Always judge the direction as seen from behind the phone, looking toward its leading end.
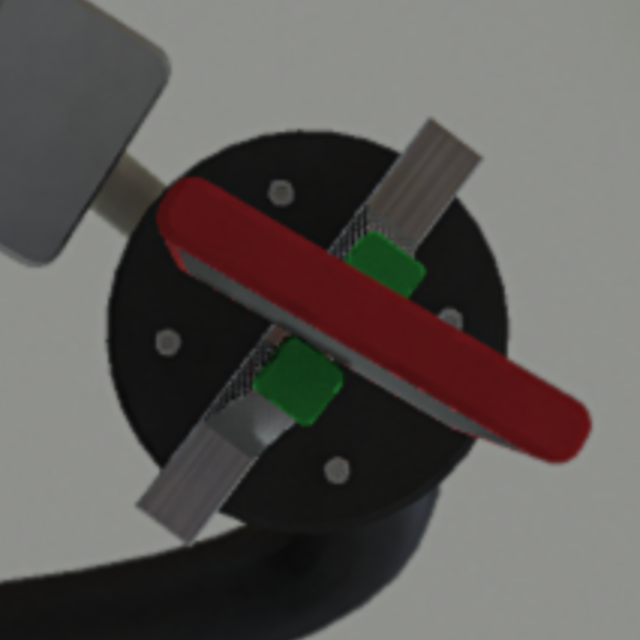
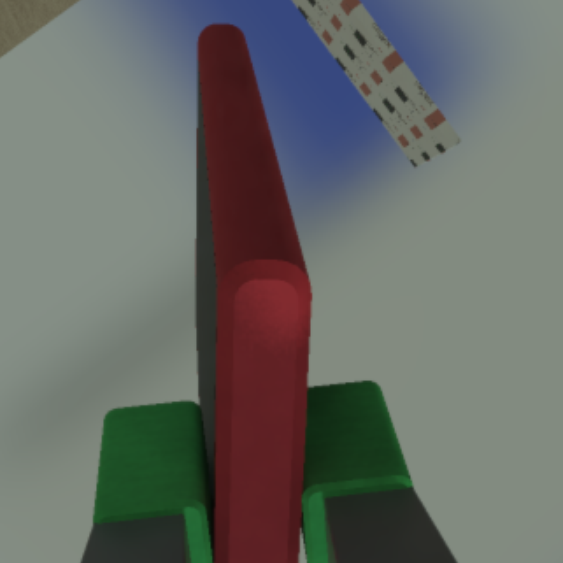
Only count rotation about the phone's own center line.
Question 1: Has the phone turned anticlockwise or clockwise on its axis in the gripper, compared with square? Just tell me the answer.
clockwise
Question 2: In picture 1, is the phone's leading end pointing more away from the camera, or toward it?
toward
